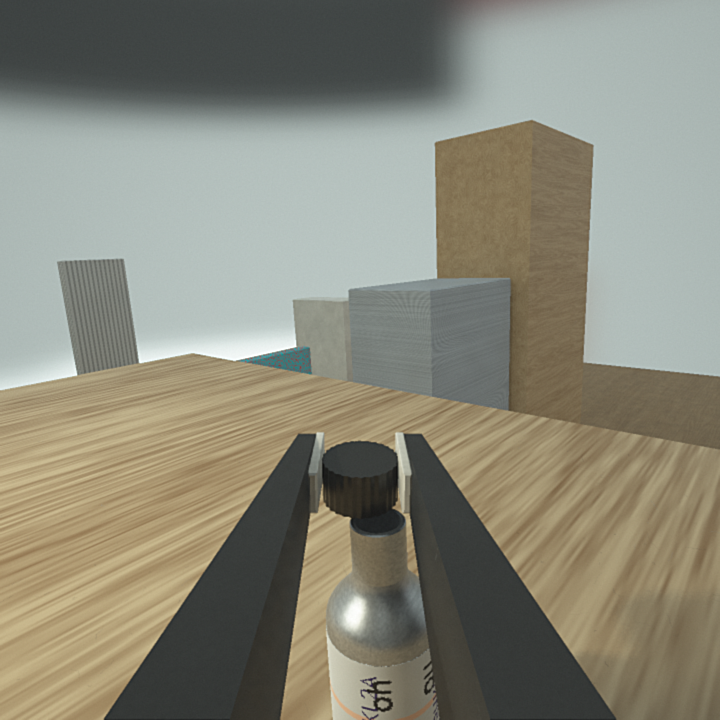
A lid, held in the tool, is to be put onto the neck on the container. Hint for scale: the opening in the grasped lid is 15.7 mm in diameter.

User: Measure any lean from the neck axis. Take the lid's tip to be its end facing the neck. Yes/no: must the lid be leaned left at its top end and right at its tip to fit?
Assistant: yes

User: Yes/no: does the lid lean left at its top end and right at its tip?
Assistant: no

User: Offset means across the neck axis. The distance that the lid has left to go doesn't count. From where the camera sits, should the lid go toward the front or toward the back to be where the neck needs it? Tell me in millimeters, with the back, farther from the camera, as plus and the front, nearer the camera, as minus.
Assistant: -8.8 mm

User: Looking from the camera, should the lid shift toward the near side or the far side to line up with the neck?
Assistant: Near side

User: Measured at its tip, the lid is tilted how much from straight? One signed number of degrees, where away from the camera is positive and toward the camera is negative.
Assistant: +5°

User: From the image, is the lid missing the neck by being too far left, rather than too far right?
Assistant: Yes

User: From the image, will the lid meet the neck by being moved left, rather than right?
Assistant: No
